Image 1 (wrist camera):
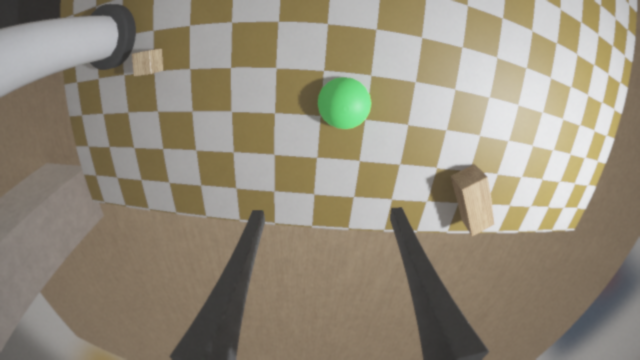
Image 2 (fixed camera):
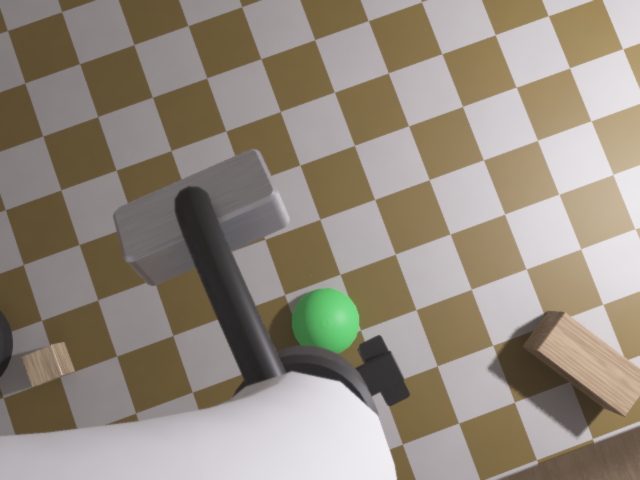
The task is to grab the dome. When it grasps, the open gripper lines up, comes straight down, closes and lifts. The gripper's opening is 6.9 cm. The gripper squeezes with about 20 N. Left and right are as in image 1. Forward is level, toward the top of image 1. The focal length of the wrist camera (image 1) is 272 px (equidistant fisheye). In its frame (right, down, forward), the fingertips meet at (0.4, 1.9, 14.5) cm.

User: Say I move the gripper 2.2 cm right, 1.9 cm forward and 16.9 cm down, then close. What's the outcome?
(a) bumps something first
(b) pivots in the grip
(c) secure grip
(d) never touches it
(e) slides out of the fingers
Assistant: e

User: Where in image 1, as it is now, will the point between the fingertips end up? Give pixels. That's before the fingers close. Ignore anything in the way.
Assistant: (346, 106)

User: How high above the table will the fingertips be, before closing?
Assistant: 2.2 cm

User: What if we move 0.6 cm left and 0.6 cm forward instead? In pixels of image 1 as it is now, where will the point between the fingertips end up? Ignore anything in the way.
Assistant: (315, 204)

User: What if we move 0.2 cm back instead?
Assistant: (327, 218)
